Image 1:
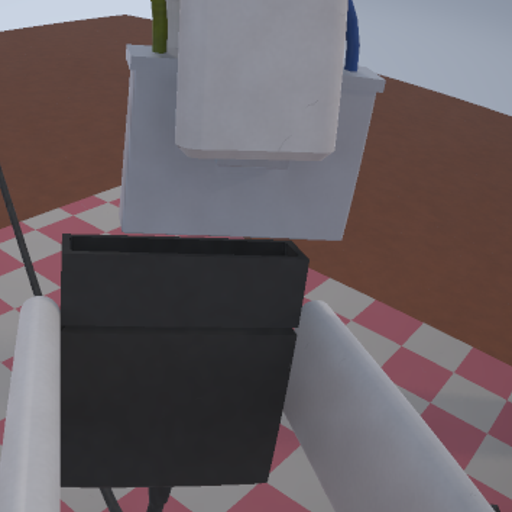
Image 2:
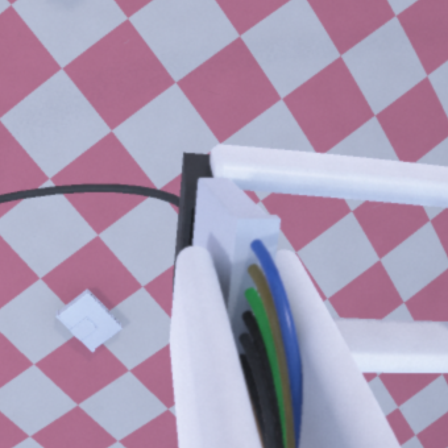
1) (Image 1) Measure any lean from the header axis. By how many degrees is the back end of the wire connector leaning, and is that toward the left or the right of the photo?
3°, toward the right.
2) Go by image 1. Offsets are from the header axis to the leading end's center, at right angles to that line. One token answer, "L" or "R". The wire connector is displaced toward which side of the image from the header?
R
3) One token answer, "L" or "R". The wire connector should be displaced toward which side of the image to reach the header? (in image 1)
L
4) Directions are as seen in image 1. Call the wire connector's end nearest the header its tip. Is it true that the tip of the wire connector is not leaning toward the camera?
Yes
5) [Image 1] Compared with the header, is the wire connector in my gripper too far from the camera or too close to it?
It's too far from the camera.
